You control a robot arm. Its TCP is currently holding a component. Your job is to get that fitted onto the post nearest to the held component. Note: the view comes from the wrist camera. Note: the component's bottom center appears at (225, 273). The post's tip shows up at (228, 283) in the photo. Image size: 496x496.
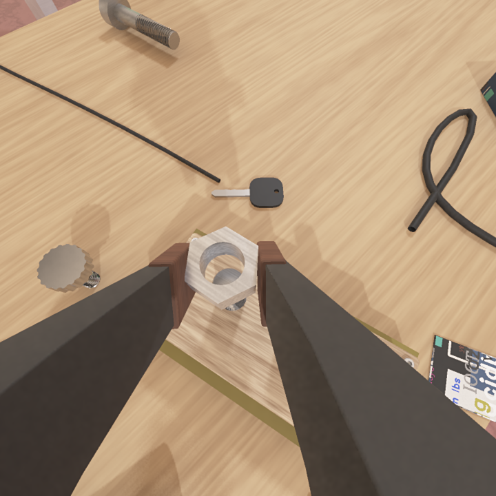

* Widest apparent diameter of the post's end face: 32 px
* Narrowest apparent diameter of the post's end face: 31 px
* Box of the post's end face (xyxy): [213, 268, 244, 299]
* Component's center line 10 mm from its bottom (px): (223, 265)
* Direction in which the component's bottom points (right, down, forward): [0.00, 0.37, 0.93]
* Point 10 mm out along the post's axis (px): (227, 277)
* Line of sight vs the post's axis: 14.9°
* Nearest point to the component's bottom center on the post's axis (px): (226, 275)
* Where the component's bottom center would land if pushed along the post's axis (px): (227, 281)
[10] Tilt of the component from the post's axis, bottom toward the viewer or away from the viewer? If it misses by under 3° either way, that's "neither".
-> neither
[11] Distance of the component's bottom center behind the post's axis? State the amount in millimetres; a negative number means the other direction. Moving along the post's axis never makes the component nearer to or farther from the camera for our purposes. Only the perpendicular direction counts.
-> 1.2
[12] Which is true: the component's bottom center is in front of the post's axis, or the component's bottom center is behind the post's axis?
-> Behind
